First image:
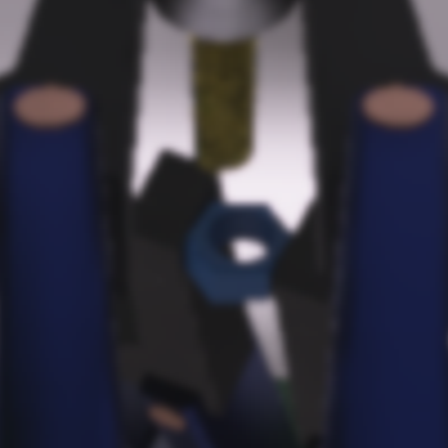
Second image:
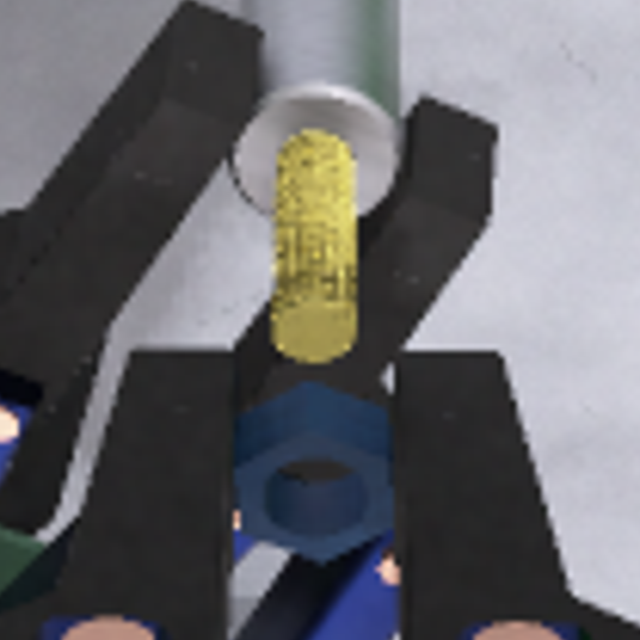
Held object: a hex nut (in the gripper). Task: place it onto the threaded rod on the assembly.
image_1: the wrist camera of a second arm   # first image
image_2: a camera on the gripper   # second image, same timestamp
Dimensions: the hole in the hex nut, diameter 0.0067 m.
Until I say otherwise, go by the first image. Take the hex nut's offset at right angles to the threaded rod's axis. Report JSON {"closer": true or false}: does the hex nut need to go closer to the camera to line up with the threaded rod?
{"closer": true}
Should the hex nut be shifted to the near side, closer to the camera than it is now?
Yes
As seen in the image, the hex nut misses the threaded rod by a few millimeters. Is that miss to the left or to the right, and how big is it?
To the right, 1.6 mm
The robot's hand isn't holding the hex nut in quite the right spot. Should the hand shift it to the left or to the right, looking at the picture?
It should shift it to the left.
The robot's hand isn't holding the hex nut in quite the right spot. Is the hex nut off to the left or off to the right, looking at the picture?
It's off to the right.
